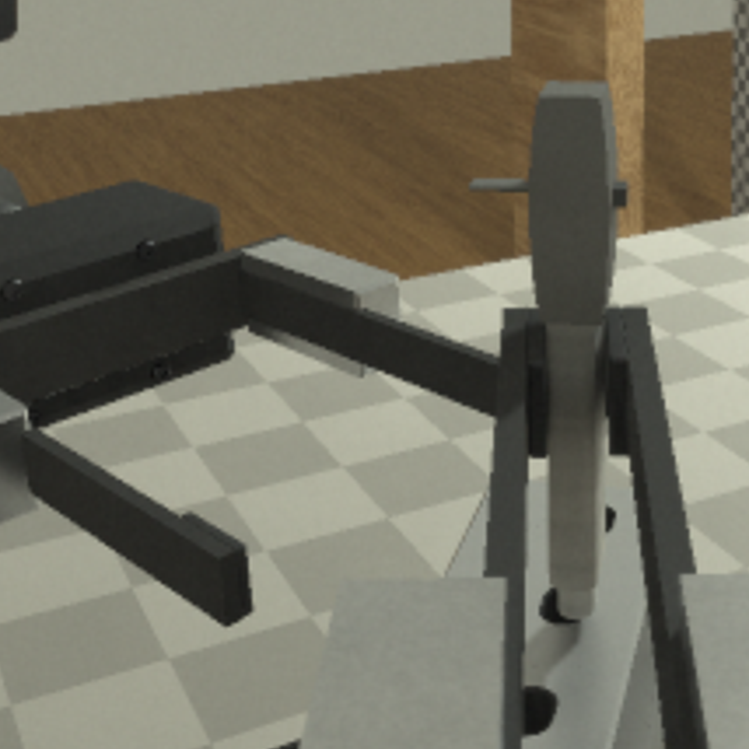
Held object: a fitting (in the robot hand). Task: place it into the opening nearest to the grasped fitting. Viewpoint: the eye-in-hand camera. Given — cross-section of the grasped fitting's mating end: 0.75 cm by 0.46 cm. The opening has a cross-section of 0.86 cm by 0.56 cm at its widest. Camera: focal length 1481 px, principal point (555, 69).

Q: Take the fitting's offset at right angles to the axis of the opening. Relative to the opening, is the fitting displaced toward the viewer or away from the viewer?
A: Toward the viewer
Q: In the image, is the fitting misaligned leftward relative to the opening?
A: No
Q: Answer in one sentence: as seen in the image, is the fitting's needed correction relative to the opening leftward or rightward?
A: Its needed correction is leftward.
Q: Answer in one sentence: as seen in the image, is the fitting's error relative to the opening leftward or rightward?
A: Its error is rightward.
